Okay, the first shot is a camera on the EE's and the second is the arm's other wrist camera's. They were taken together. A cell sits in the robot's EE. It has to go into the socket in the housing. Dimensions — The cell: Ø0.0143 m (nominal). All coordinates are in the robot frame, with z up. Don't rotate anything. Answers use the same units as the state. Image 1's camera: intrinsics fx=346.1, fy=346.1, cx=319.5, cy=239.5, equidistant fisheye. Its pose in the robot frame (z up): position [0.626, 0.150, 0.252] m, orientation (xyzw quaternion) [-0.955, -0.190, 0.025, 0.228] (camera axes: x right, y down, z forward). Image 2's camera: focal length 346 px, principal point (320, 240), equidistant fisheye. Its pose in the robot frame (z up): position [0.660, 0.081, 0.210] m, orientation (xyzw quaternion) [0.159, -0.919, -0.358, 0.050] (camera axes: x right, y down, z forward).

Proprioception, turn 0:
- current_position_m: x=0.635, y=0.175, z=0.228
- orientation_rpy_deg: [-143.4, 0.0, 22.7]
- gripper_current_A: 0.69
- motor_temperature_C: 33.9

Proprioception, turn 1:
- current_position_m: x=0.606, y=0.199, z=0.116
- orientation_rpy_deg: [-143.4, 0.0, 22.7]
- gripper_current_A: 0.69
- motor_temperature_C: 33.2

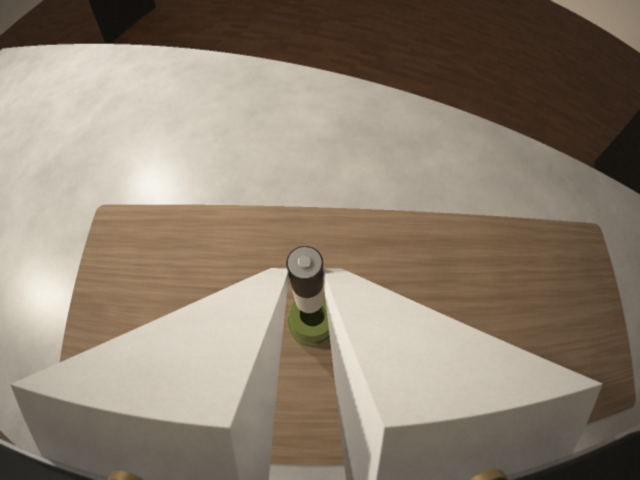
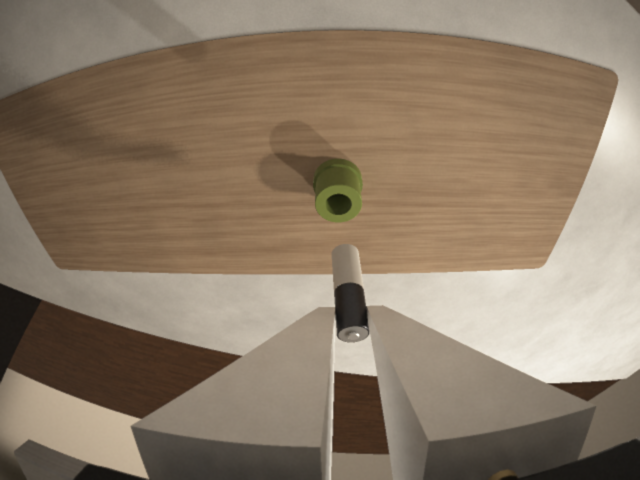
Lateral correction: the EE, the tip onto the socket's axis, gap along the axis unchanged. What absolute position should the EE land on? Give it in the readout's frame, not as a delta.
x=0.606, y=0.205, z=0.116
